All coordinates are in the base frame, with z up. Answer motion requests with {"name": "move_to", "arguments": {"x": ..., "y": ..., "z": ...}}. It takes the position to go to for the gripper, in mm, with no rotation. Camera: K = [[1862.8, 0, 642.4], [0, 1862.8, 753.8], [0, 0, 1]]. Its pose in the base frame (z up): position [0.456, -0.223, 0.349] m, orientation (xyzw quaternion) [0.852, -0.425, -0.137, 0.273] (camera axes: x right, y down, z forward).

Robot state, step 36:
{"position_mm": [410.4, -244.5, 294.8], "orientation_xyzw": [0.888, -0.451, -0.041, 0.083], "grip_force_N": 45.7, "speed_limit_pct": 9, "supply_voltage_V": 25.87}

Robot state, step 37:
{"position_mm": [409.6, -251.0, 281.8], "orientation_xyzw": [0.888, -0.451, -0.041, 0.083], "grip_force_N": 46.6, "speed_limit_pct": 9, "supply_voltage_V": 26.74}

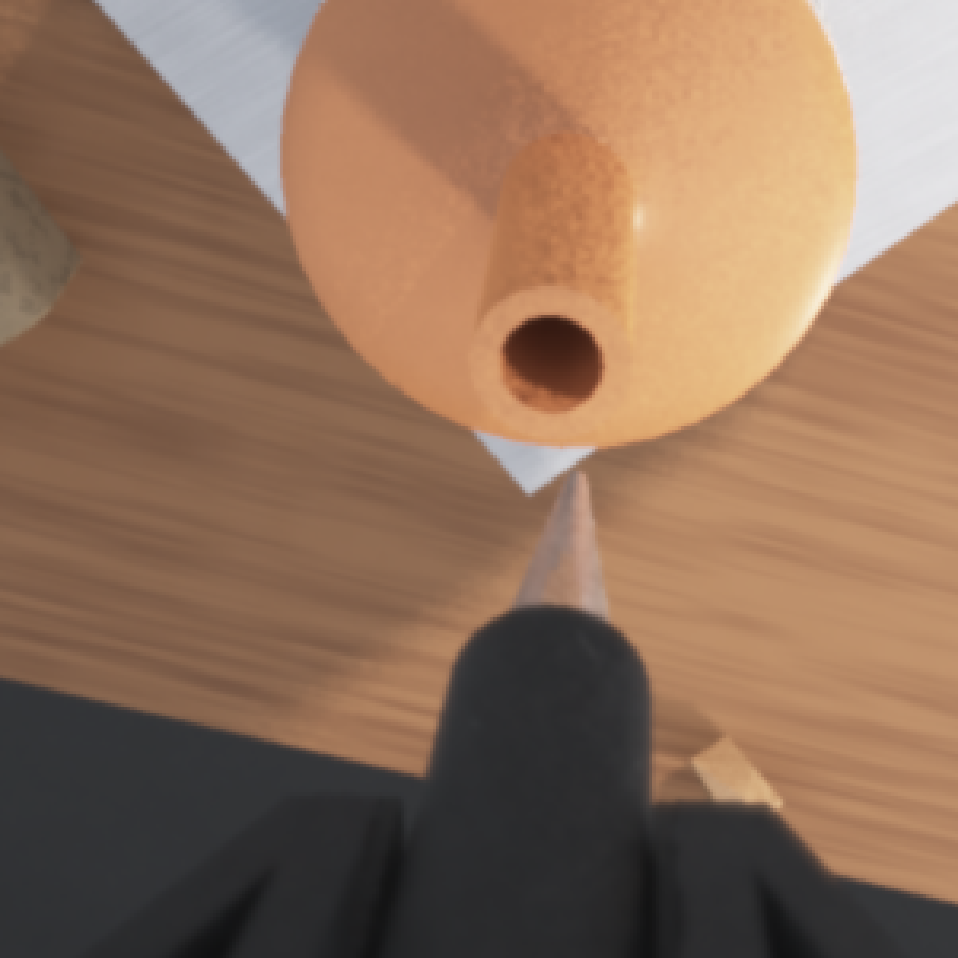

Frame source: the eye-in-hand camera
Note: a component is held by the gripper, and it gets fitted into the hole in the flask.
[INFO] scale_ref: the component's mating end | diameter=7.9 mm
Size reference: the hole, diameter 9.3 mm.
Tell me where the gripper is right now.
[409.6, -251.0, 281.8]
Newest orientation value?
[0.888, -0.451, -0.041, 0.083]
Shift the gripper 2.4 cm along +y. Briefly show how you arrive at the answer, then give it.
Now at [409.6, -251.0, 281.8]
Move by [0.0, 24.0, 0.0]
x: 409.6 + 0.0 = 409.6
y: -251.0 + 24.0 = -227.0
z: 281.8 + 0.0 = 281.8
So: {"name": "move_to", "arguments": {"x": 409.6, "y": -227.0, "z": 281.8}}
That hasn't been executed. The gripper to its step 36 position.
{"name": "move_to", "arguments": {"x": 410.4, "y": -244.5, "z": 294.8}}
